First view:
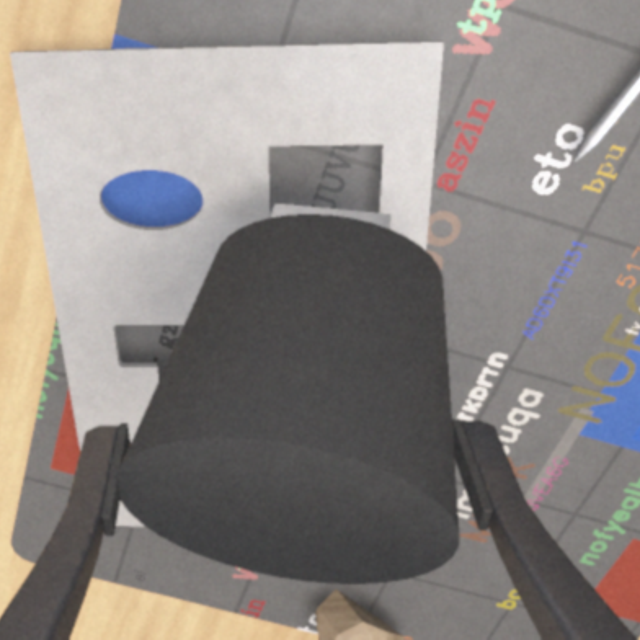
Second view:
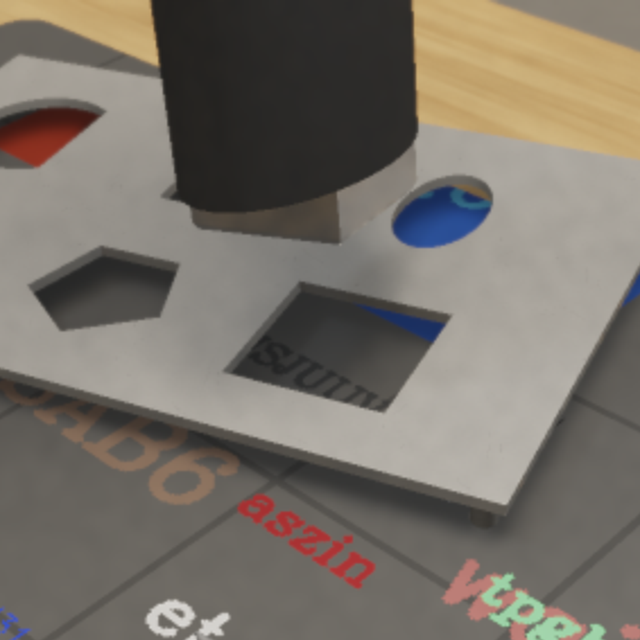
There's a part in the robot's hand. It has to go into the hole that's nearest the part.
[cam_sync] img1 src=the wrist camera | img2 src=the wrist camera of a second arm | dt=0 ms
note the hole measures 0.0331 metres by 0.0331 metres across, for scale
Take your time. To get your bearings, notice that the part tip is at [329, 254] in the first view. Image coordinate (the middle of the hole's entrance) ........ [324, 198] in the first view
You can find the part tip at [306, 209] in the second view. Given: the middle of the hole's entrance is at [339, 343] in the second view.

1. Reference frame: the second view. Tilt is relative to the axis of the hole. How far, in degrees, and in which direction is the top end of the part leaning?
2° to the left
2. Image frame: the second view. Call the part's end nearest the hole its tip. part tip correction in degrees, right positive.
-2
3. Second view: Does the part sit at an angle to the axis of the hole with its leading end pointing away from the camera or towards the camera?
towards
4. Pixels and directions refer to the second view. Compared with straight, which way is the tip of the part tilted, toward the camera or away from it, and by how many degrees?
Toward the camera, 11°
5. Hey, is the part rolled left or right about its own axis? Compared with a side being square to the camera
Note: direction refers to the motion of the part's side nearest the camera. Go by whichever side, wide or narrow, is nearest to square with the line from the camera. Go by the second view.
left
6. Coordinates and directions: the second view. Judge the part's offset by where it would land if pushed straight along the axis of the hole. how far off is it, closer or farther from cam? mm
farther, 2.3 mm
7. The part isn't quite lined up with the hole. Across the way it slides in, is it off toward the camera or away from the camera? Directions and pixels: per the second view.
away
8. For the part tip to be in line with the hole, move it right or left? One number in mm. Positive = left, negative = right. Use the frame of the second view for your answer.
-4.7
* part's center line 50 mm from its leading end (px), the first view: [305, 384]
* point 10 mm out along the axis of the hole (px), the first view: [326, 211]
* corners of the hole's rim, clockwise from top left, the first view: [268, 146], [383, 144], [378, 248], [270, 249]
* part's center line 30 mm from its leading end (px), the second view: [290, 33]
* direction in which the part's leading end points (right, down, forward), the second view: [0.09, 0.83, 0.54]
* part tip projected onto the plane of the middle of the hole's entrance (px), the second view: [314, 337]
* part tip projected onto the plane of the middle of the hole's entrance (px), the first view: [325, 214]
